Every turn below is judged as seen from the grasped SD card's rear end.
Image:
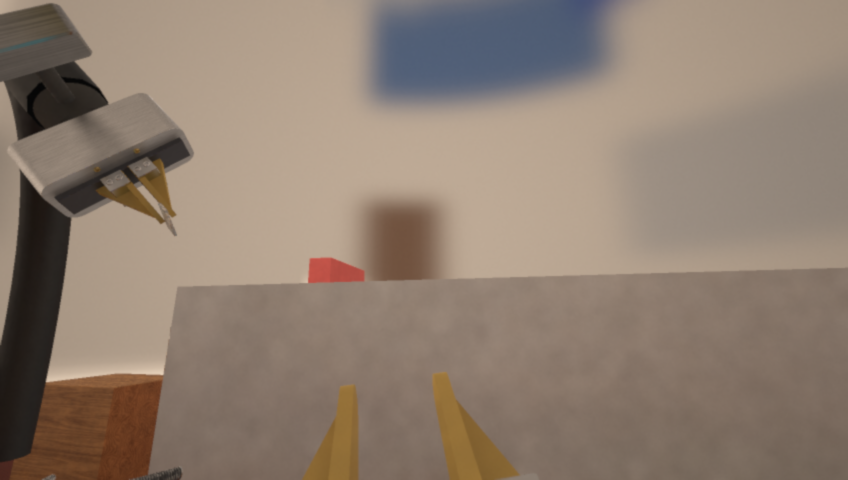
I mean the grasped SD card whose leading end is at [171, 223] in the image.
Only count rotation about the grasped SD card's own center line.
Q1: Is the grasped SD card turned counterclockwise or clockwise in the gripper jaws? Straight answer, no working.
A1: counterclockwise
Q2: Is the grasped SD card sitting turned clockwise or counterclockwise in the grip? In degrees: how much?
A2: 16.2 degrees counterclockwise
